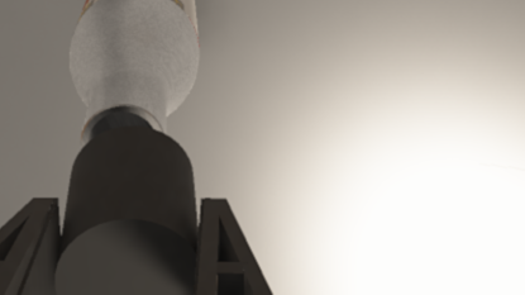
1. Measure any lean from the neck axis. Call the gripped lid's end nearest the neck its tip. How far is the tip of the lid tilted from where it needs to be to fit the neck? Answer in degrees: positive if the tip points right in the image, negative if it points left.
-2°

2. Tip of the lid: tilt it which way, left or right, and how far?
2° to the right

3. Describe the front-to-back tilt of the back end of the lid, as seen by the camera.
Leaning away from the camera

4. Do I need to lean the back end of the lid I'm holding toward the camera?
Yes.

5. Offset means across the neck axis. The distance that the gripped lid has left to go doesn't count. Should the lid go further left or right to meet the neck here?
left

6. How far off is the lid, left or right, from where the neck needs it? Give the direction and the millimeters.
2.4 mm right

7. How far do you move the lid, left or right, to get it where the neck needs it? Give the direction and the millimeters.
2.4 mm left
